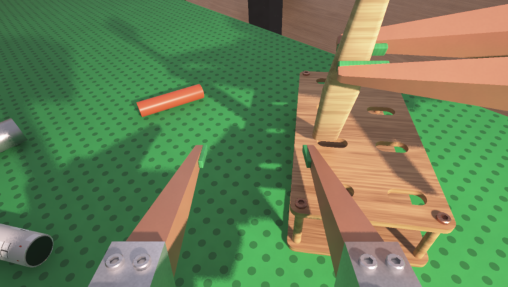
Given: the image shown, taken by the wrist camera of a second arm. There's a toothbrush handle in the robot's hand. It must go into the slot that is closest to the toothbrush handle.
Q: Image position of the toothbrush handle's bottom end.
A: (324, 138)

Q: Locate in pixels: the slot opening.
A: (332, 142)

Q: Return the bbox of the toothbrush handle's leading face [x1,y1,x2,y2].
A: [316, 135, 331, 140]

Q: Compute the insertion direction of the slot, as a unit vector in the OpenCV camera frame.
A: [0.03, 0.75, 0.66]

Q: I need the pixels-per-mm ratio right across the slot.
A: 1.6

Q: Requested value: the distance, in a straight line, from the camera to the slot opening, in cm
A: 18.8 cm

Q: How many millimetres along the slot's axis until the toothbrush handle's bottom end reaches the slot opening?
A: 2.9 mm

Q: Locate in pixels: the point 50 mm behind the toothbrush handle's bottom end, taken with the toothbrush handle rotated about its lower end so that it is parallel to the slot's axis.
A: (336, 64)

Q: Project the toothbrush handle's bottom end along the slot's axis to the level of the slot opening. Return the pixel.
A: (323, 141)

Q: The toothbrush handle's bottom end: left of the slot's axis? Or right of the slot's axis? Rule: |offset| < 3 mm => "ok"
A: left

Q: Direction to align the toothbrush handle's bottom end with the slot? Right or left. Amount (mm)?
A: right, 5.4 mm

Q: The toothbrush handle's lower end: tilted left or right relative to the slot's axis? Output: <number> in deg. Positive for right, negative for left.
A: -4

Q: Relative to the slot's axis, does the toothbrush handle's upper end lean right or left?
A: right

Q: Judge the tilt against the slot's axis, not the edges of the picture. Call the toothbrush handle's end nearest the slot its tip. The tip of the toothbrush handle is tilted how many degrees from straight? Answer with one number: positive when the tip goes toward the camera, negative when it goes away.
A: -29°

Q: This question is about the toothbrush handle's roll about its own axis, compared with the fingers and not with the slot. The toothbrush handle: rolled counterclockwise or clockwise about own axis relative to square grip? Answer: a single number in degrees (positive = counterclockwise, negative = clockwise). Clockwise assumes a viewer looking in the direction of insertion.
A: 0

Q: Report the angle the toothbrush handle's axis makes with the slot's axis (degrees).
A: 29 degrees
